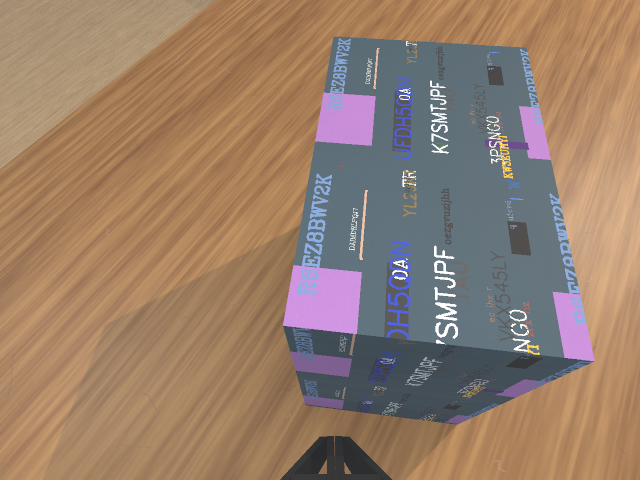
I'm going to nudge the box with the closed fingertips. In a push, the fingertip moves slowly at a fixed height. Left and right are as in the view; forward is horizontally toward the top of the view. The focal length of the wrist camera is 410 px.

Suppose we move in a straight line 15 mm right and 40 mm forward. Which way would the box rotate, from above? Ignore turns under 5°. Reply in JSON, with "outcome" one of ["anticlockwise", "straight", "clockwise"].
{"outcome": "straight"}

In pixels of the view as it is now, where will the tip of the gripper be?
(387, 284)

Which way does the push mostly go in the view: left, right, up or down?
up

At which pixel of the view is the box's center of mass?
(401, 249)

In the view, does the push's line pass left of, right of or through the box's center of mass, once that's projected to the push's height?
Through it

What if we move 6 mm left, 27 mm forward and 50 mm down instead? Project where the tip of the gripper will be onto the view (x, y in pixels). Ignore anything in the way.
(315, 374)

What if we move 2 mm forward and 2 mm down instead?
(334, 440)
